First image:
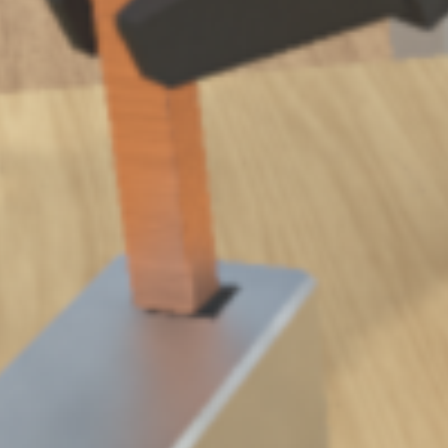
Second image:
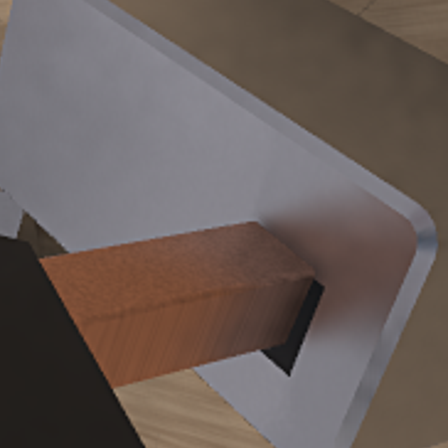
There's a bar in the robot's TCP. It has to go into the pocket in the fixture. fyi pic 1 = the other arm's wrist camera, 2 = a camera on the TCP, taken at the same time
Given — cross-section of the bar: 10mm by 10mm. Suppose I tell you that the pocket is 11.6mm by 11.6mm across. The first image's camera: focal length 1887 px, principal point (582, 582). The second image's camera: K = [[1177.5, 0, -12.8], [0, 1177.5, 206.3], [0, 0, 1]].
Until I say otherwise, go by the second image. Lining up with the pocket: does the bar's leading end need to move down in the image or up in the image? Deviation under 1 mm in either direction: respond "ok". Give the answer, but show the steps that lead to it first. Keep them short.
Leading end at (267, 282), pocket at (269, 302)
Gap along the axis ≈ 0.4 mm
Pushed straight in, it lands at (270, 281)
Its miss has a component of 19.7 px up in the image
Scale that way ≈ 9.36 px/mm
Offset = 19.7 / 9.36 = 2.1 mm
=> Down
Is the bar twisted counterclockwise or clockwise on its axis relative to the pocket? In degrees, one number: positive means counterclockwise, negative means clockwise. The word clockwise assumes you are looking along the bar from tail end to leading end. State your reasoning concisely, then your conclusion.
Across its leading end, its midline runs from (252, 318) to (283, 244)
Matched to the pocket, that would run from (253, 320) to (282, 242)
So it's rolled about 2° clockwise
=> -2
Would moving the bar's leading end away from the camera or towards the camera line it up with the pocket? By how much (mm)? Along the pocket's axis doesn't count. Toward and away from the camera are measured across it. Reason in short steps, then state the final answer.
The second image: leading end at (267, 282), pocket at (269, 302)
The first image: leading end at (176, 296), pocket at (192, 298)
Let g be the gap along the axis, d the offset away from the second image's camera, and s the offset downward in the second image
s ≈ -2.1 mm
In the second image it looks -0.3 mm out along the axis: 0.71 g + 0.7 d + 0.01 s = -0.3
In the first image it looks 0.5 mm out along the axis: 0.9 g - 0.41 d + 0.13 s = 0.5
Solving: g = 0.5 mm, d = -0.9 mm
=> Away, 0.9 mm
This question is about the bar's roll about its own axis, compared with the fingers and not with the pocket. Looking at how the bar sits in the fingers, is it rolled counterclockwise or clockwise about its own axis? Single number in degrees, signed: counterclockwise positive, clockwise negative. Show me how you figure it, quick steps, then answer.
Across its leading end, its midline runs from (252, 318) to (283, 244)
Square in the fingers, that would run from (239, 301) to (297, 261)
So it's rolled about 29° counterclockwise
=> 29
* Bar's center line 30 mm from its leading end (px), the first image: (153, 102)
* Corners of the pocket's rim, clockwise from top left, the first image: (171, 278), (242, 286), (214, 319), (140, 311)
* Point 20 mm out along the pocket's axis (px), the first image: (177, 173)
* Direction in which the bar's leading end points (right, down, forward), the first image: [-0.01, 0.83, 0.56]
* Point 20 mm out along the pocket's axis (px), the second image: (125, 333)
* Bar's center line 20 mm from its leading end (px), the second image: (124, 313)
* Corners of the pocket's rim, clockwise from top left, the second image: (249, 228), (325, 287), (289, 376), (219, 315)
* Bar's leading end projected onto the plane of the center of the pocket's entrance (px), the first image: (177, 299)
